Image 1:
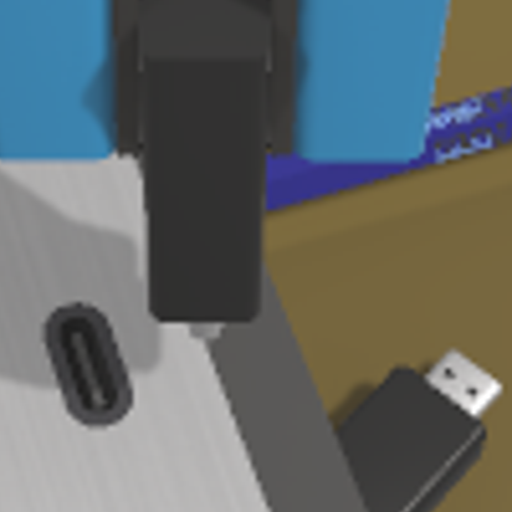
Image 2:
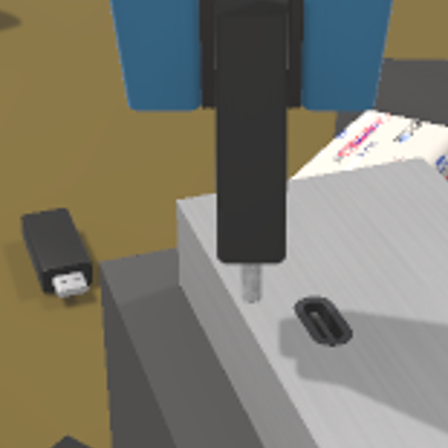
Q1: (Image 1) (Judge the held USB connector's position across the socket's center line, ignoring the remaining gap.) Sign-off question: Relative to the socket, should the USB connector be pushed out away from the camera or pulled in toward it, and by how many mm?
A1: In toward the camera, 2.0 mm
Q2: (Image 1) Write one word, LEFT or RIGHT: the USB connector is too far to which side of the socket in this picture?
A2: RIGHT
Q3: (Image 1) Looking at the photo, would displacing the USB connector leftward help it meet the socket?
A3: Yes
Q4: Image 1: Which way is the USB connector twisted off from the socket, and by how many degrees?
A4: Clockwise, 19°
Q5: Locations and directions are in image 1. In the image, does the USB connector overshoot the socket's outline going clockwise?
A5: Yes.
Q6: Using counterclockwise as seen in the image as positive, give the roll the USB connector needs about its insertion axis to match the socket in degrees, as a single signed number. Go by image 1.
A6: 19
